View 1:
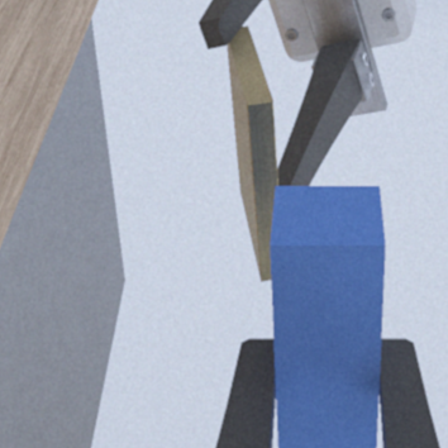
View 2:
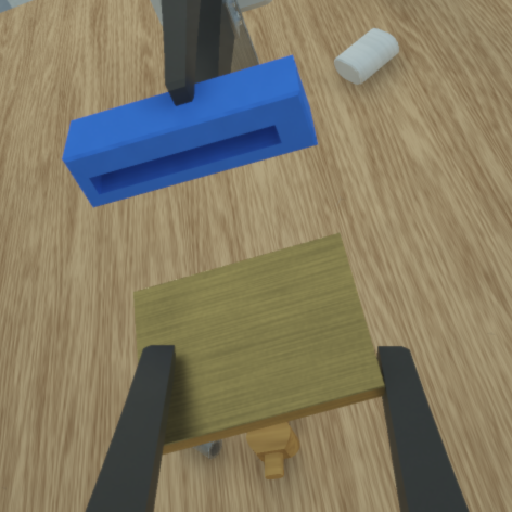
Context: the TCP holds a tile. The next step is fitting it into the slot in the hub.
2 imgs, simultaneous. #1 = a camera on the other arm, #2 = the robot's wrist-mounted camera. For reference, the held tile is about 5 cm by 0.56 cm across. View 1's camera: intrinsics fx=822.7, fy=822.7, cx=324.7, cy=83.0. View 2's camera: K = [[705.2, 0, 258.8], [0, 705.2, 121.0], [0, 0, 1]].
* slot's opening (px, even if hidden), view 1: (319, 325)
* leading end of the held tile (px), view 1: (266, 197)
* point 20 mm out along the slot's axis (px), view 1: (319, 258)
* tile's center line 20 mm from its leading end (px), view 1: (253, 147)
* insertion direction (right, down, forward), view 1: [0.00, 0.47, -0.88]
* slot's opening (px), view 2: (184, 160)
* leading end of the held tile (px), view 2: (238, 267)
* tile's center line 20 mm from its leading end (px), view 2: (252, 348)
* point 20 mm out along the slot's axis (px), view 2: (183, 215)
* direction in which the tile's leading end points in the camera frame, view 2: [-0.17, -0.75, 0.64]
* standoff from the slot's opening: 29 mm
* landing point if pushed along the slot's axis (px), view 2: (233, 182)
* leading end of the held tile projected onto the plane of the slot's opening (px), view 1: (257, 289)
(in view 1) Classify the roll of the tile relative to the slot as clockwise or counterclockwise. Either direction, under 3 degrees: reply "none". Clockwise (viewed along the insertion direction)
none
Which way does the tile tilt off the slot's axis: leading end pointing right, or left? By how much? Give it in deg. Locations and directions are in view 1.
13 degrees right
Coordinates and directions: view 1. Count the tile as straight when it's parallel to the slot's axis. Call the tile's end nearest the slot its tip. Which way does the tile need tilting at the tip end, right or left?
Left
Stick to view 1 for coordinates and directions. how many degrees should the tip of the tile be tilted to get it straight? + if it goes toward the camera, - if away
+2°
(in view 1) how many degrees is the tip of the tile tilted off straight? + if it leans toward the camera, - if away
-2°
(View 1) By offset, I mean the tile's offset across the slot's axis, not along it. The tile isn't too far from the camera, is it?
No, it isn't.
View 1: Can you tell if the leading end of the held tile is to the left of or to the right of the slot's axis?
left
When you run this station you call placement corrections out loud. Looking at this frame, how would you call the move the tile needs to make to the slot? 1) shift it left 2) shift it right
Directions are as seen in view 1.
2
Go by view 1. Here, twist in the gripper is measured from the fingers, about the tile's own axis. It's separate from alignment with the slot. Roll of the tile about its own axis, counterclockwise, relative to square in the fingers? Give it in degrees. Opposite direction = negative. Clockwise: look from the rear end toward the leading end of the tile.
13
